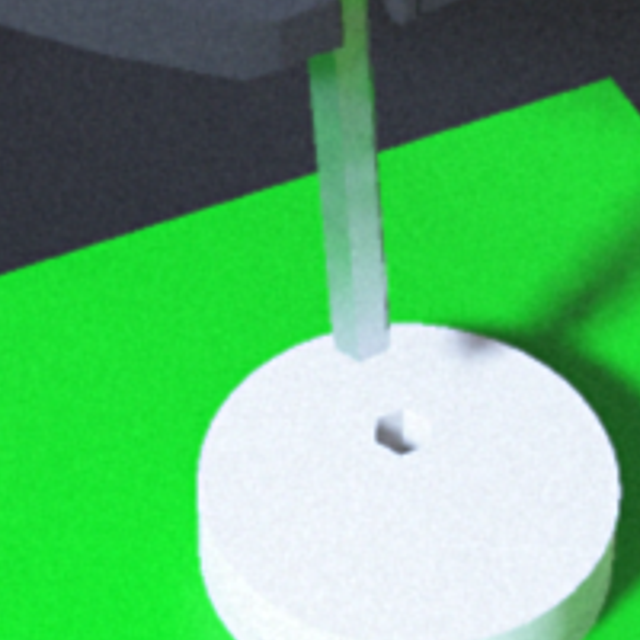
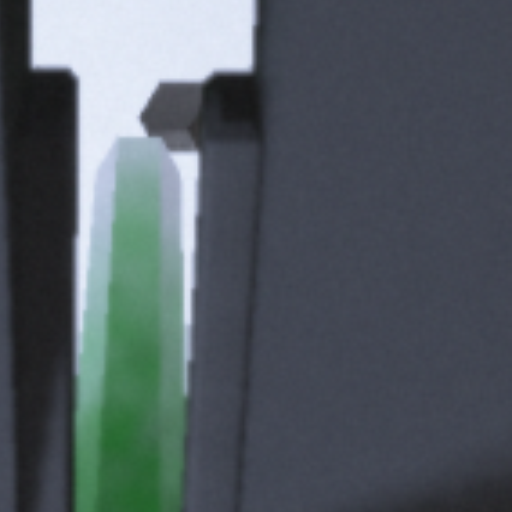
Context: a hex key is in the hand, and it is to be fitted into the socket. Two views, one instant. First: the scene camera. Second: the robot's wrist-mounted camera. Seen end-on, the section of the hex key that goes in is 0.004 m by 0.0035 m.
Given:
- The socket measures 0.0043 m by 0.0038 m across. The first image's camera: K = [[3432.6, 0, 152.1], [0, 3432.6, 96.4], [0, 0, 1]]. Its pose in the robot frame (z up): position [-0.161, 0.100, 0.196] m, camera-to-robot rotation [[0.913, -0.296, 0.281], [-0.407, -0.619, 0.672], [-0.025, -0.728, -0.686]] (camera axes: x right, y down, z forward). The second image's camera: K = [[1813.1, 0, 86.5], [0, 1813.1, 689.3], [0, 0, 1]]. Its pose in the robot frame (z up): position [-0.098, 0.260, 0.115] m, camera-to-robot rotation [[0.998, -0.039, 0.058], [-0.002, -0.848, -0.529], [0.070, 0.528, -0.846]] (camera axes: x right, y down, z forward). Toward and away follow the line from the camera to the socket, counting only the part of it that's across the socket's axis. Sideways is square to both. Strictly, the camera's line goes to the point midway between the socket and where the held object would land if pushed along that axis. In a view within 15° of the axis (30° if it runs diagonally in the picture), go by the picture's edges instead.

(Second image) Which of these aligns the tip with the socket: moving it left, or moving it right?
Right
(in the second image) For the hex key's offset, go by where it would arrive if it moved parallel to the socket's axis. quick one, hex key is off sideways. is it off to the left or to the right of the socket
to the left
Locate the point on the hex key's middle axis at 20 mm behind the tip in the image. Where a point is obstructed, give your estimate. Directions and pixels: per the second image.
[132, 354]
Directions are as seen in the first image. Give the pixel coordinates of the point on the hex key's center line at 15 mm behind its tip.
[350, 195]
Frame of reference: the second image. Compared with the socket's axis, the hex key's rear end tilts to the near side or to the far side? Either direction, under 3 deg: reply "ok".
ok
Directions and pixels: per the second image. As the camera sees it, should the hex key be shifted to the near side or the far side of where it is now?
the far side
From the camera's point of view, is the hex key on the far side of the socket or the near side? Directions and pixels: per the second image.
The near side
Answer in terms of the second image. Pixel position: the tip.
[138, 171]
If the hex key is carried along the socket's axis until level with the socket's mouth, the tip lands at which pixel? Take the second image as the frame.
[119, 114]
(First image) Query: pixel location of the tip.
[362, 340]
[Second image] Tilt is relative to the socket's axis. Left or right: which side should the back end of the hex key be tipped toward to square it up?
Right
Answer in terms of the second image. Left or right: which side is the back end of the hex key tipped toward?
Left
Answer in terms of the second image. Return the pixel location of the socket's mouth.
[179, 117]
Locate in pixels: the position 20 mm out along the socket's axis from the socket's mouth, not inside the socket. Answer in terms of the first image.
[410, 223]
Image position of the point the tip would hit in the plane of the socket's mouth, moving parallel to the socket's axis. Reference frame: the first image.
[359, 444]
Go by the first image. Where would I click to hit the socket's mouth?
[402, 431]
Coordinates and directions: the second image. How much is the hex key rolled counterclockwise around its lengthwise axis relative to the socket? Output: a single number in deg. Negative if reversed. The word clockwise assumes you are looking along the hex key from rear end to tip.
0
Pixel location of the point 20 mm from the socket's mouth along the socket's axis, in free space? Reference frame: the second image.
[232, 239]
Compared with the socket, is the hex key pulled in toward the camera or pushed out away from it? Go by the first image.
Pulled in
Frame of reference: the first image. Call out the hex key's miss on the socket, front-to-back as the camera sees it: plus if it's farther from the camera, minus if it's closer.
-1.3 mm
